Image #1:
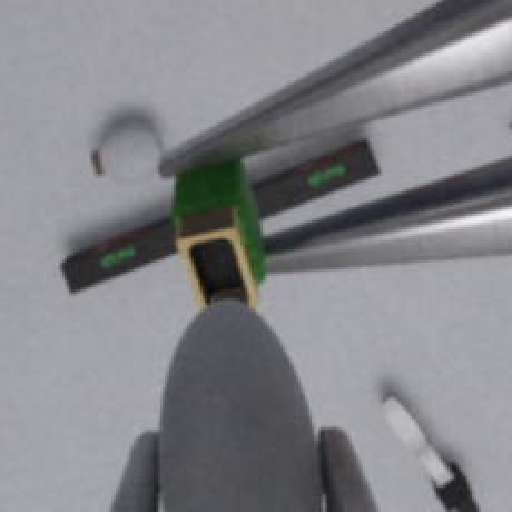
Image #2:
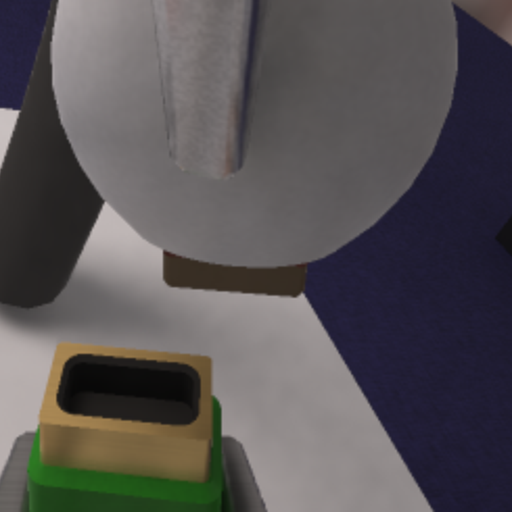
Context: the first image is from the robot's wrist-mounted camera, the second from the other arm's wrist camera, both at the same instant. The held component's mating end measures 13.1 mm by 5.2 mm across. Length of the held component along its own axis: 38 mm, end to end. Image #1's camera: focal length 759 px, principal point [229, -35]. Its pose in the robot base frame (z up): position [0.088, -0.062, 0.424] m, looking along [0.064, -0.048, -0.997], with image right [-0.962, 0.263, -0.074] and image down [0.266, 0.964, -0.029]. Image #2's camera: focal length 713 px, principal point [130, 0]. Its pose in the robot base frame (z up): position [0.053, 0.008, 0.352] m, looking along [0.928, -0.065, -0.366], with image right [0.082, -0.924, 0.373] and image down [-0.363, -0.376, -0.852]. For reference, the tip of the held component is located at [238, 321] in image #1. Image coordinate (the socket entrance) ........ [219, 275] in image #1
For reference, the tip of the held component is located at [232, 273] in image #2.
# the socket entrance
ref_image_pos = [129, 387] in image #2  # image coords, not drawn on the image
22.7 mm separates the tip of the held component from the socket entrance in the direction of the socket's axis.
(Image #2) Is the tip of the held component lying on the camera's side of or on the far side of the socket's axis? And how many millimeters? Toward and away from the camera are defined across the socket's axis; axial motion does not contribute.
Camera's side, 5.9 mm
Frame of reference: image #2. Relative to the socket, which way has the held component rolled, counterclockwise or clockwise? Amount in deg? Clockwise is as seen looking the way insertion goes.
0.0°
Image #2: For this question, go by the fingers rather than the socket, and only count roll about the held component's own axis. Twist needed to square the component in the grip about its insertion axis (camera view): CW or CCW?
CW
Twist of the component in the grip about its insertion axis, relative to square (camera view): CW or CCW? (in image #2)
CCW
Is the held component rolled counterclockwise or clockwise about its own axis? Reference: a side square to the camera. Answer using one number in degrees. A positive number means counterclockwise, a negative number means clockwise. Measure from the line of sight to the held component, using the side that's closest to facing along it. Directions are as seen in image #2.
4.3
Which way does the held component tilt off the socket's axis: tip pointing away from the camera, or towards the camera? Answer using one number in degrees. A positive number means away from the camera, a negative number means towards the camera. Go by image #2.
-0.3
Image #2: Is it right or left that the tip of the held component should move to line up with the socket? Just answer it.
Left
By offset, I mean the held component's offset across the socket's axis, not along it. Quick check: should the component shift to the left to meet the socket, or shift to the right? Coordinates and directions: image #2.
It should shift to the left.
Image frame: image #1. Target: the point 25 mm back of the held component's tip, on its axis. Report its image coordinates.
[242, 483]
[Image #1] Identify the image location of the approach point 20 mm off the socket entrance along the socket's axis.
[218, 365]
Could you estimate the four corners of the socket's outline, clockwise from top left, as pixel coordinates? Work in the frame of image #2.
[71, 356], [194, 369], [193, 421], [59, 407]
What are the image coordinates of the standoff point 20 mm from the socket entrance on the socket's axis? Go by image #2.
[131, 247]
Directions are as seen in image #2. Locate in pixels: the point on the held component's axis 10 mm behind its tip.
[238, 185]
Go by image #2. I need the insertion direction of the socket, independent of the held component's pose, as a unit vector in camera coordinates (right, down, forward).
[-0.01, 0.94, 0.35]
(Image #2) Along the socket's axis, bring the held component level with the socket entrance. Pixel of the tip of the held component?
[218, 443]
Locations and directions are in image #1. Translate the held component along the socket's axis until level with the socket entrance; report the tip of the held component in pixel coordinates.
[236, 223]
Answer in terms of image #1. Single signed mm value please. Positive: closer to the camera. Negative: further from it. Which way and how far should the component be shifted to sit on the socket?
-11.3
